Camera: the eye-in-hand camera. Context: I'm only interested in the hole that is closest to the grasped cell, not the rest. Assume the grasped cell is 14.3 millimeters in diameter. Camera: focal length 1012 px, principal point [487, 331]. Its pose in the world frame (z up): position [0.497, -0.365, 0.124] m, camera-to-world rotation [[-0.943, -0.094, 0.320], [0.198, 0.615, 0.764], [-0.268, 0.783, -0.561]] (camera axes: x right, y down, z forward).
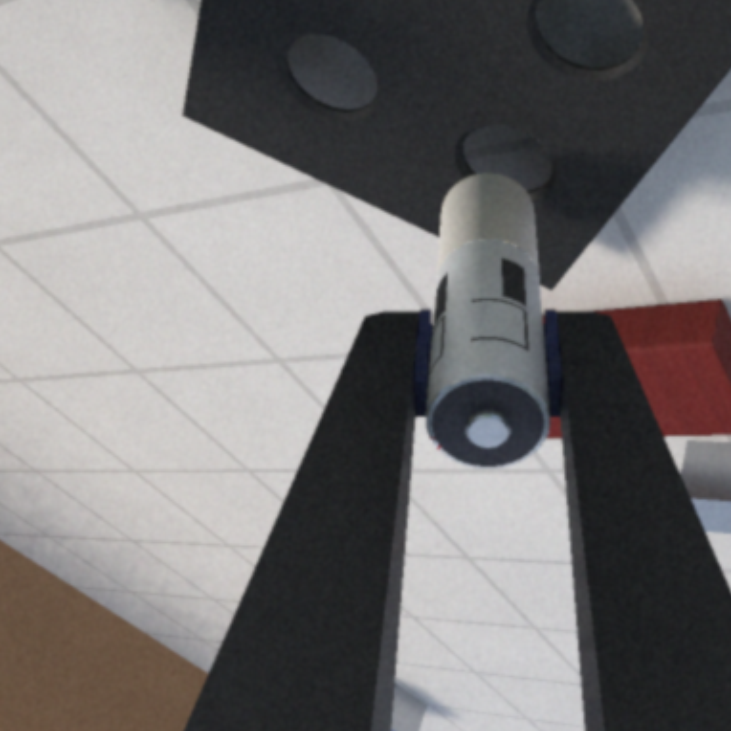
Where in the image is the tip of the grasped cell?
[487, 213]

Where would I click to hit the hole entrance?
[505, 165]

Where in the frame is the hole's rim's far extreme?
[494, 194]

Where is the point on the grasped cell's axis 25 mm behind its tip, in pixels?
[487, 303]

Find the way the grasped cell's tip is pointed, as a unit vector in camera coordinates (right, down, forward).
[0.00, -0.58, 0.82]

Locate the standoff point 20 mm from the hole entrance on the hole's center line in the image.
[470, 259]

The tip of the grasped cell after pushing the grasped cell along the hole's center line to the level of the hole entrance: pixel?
[503, 173]

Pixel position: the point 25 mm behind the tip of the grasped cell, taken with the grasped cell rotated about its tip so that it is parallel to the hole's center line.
[440, 341]

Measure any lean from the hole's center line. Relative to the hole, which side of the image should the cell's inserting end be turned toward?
Right

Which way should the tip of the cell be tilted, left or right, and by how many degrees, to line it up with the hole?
Right, 10 degrees

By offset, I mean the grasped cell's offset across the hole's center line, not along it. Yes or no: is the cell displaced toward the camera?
No

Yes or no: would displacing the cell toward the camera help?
Yes

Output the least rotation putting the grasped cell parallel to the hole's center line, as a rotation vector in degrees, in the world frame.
[-16, 19, 0]

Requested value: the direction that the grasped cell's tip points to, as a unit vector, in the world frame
[0.32, 0.27, -0.91]

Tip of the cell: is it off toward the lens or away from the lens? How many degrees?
Away from the lens, 23°

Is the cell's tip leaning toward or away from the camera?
It's leaning away from the camera.

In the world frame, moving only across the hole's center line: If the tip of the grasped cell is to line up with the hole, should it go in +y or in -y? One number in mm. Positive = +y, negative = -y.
-2

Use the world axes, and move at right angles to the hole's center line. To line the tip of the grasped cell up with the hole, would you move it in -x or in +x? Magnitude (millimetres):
1 mm -x
